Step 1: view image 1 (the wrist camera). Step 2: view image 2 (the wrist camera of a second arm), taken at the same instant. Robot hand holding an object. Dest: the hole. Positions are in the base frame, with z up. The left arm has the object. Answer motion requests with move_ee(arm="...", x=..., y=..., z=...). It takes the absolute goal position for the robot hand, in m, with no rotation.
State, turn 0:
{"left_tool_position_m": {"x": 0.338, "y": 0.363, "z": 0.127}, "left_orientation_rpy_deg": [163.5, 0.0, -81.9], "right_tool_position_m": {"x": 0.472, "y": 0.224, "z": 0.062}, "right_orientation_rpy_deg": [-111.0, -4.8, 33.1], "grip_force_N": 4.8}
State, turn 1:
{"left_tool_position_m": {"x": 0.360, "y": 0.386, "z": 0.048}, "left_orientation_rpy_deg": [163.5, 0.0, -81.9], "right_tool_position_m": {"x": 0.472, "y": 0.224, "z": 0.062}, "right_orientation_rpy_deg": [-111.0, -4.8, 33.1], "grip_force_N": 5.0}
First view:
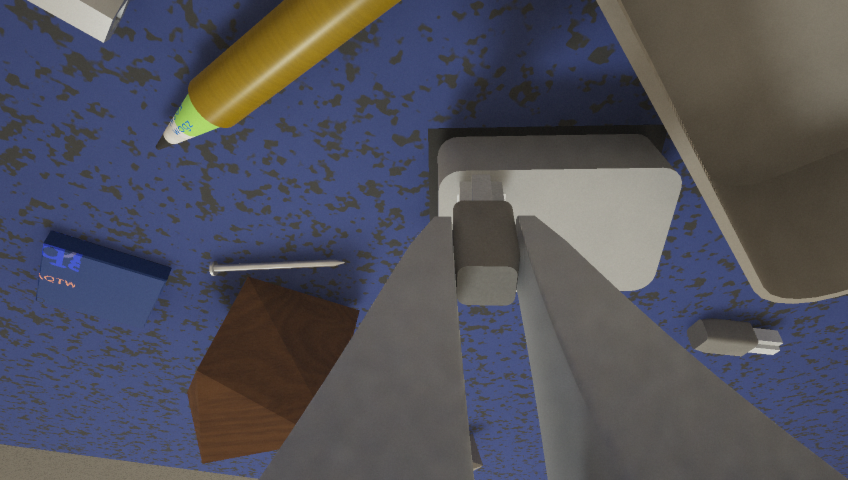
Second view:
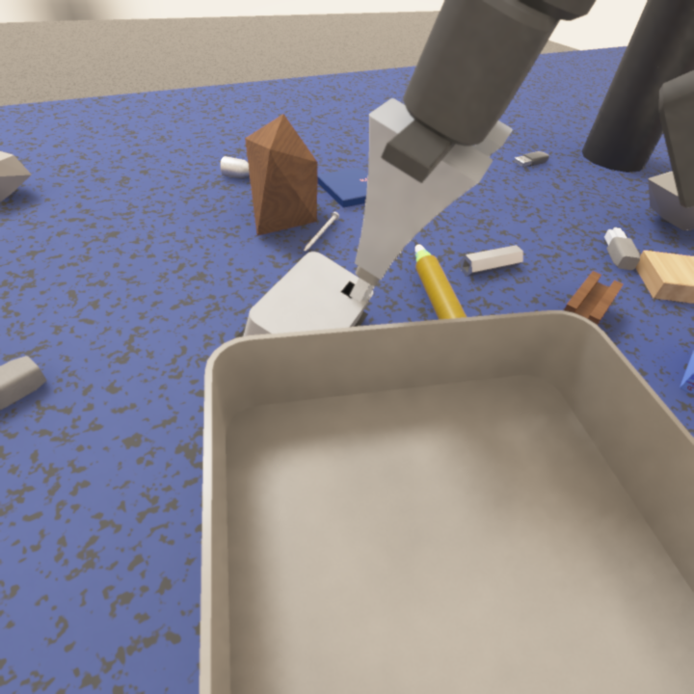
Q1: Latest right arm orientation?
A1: [-111.0, -4.8, 33.1]

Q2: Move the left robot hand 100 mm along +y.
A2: move_ee(arm="left", x=0.360, y=0.486, z=0.048)
